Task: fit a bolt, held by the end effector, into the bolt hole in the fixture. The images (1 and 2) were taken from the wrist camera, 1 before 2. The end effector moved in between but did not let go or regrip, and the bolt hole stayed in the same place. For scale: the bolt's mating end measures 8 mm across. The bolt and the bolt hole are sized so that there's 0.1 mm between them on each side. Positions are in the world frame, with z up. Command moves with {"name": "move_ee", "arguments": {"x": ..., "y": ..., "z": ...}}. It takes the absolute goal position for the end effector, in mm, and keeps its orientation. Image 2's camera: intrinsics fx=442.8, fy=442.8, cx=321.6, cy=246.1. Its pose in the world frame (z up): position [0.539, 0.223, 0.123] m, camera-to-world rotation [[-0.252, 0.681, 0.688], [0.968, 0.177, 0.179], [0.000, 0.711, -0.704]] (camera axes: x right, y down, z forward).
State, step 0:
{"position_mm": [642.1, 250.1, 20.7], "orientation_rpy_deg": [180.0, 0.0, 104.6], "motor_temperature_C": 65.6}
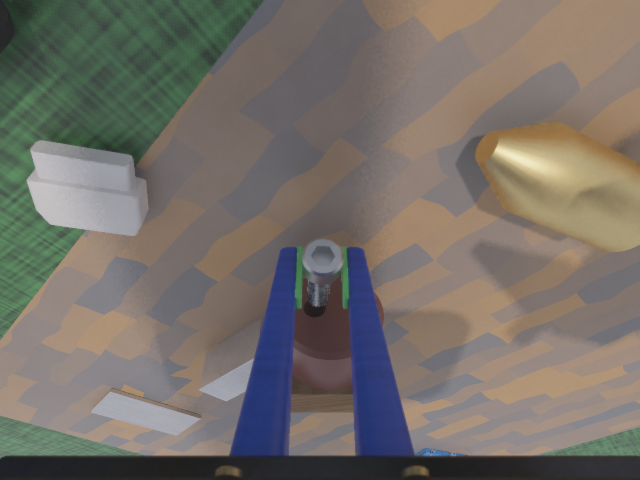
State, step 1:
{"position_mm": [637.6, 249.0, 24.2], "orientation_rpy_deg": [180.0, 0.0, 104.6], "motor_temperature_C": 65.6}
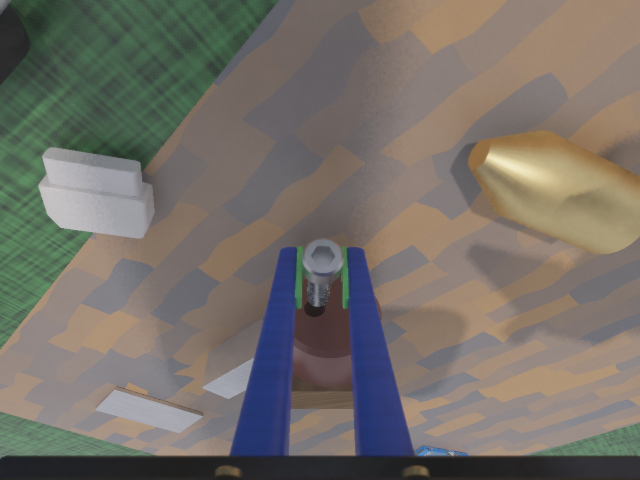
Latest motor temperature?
65.6 C

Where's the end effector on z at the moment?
24.2

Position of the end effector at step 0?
[642.1, 250.1, 20.7]

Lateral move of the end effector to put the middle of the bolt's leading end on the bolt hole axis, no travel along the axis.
{"name": "move_ee", "arguments": {"x": 637.9, "y": 247.7, "z": 23.6}}
